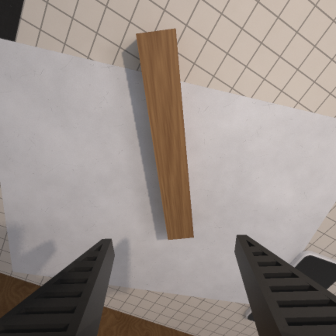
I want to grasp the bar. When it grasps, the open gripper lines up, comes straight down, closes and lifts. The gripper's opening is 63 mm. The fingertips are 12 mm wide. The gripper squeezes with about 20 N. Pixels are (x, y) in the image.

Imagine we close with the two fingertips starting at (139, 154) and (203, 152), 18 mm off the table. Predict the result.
It's held firmly, and lifts cleanly.
